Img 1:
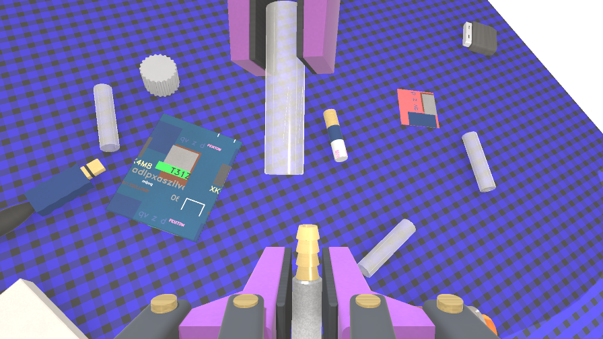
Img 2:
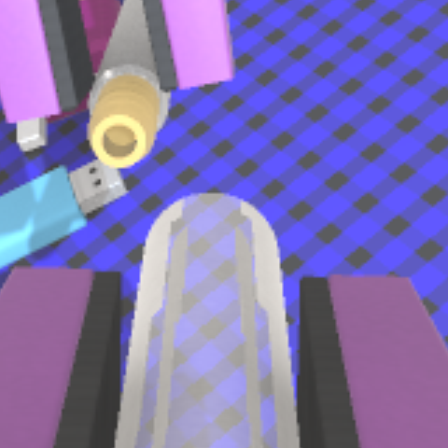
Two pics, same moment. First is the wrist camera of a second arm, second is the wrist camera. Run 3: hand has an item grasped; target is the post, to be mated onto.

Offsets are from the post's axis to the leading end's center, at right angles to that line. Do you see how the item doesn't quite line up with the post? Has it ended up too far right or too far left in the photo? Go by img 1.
It's ended up too far left.
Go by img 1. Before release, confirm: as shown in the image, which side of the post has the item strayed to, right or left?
Left
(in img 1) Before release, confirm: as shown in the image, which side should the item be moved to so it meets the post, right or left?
Right
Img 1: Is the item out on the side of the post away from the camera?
Yes
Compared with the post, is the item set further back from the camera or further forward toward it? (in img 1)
Further back
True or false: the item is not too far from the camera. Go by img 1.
False
